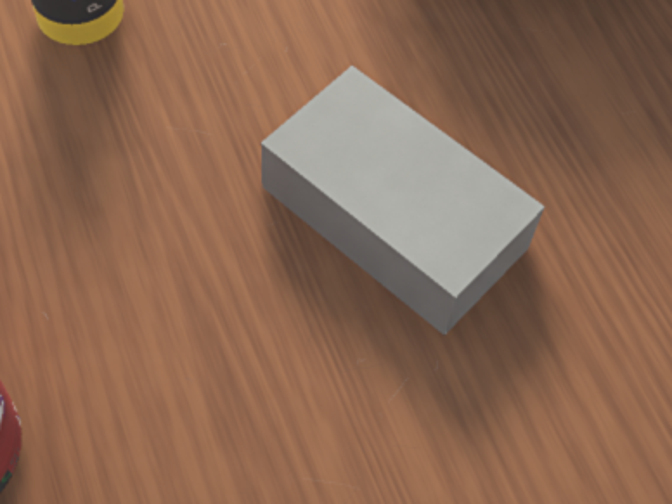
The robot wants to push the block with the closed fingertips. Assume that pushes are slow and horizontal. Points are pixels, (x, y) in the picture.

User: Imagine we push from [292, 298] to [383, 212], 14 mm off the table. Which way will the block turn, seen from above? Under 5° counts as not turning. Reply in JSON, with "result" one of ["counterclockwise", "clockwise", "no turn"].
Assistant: {"result": "no turn"}
